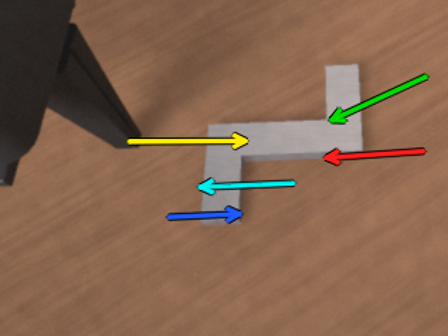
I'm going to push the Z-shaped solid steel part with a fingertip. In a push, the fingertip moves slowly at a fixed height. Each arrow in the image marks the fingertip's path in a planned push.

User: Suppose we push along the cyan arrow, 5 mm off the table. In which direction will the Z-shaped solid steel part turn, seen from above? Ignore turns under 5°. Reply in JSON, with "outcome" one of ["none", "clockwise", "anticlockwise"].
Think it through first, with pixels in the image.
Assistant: The push goes from [293, 183] to [200, 187].
In the image, it goes mostly left.
The center of mass is at [285, 140].
The push's line passes below the center of mass.
Pushing left, below the center of mass, turns it clockwise.
Answer: {"outcome": "clockwise"}
